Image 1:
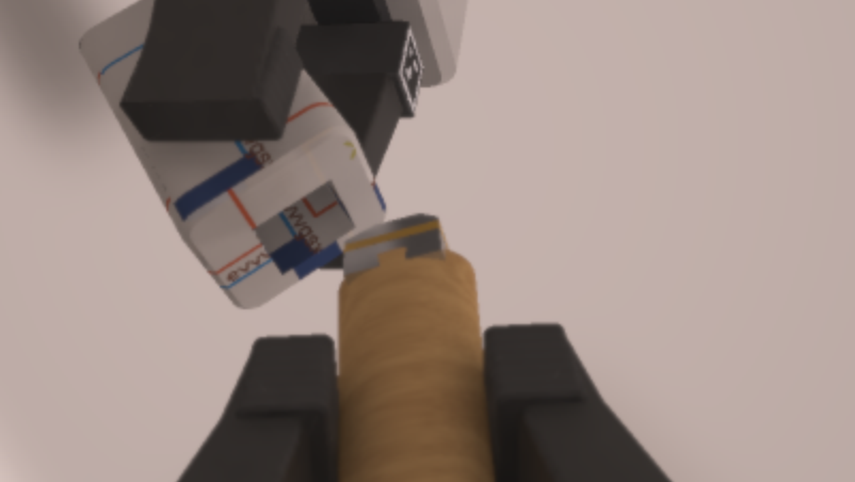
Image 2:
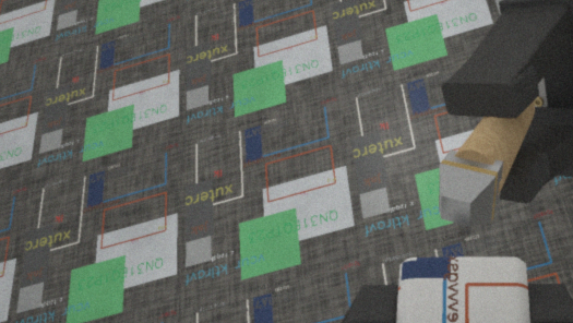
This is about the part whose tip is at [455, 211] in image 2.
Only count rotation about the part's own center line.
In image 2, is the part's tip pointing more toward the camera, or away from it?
Toward
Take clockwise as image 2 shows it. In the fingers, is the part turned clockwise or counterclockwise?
Clockwise
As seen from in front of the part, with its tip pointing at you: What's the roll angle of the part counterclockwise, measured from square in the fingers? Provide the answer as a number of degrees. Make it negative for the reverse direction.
-15
